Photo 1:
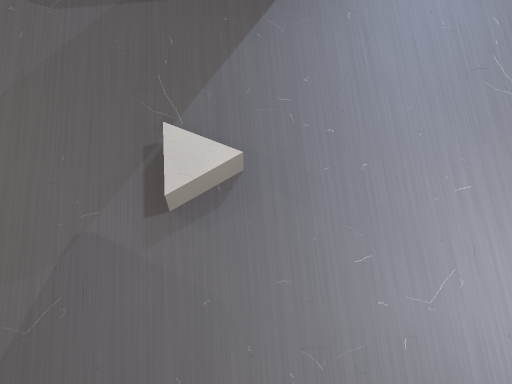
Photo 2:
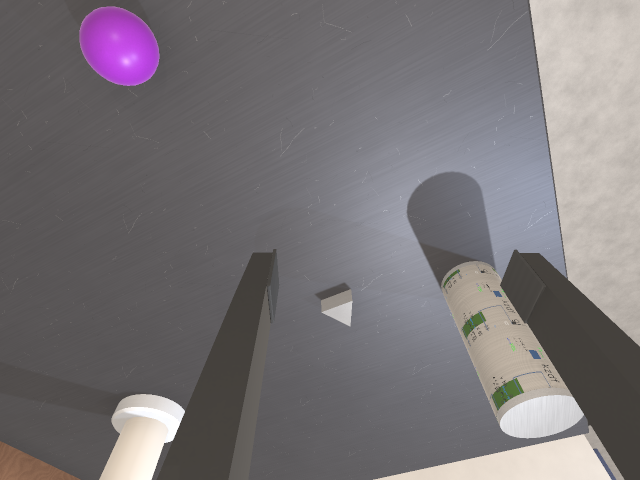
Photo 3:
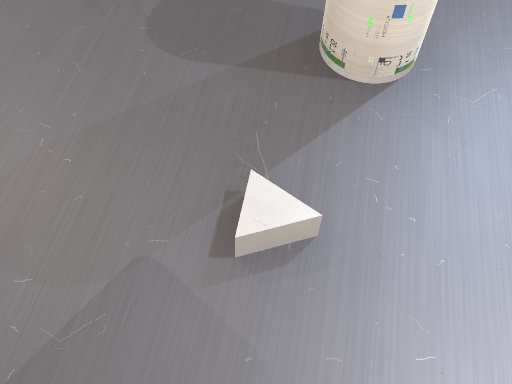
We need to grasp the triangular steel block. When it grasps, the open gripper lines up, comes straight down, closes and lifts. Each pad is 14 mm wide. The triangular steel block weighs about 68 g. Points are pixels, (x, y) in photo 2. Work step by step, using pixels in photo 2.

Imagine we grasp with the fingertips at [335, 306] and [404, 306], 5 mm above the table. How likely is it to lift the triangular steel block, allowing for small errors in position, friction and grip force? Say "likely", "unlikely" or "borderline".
Way in: a finger hits the triangular steel block at [335, 319].
Answer: unlikely
